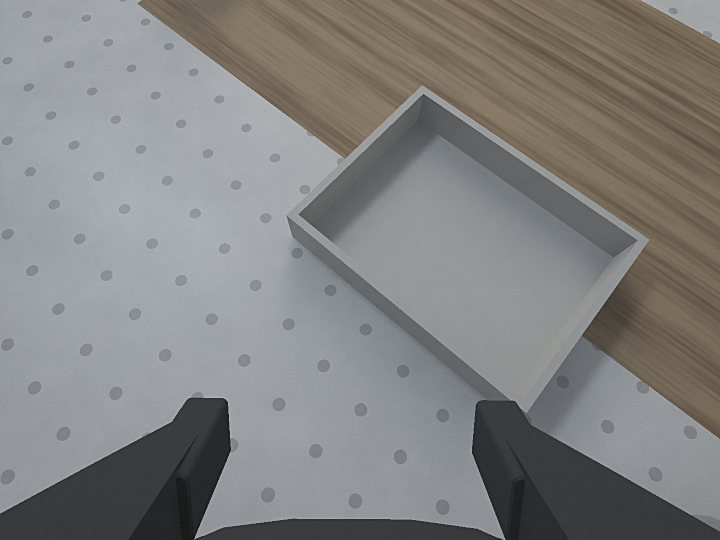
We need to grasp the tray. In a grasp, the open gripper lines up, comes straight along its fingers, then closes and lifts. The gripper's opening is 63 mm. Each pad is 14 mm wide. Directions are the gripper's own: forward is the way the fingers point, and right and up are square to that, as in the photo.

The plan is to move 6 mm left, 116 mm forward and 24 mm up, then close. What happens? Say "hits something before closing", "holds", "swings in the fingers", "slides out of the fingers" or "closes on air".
holds
